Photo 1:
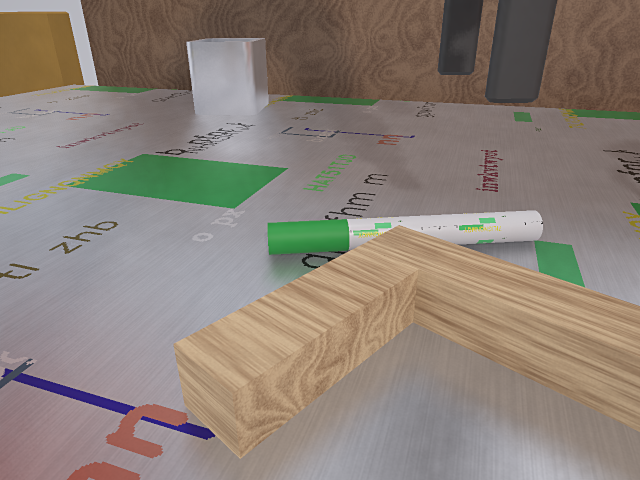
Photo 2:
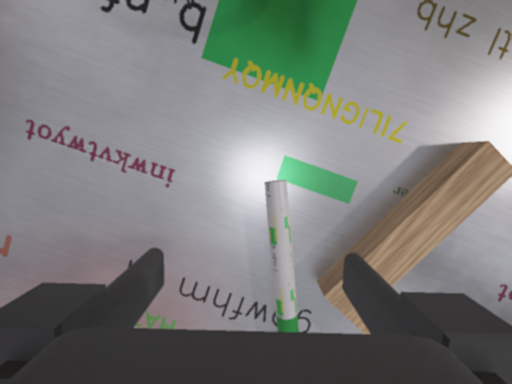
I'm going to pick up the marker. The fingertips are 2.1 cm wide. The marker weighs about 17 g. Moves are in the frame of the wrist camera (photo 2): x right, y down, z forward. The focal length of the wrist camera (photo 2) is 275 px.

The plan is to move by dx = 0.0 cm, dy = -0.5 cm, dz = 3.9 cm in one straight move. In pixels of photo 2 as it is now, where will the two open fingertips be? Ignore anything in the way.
(186, 241) and (322, 245)

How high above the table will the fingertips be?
3.8 cm

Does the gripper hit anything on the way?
No.
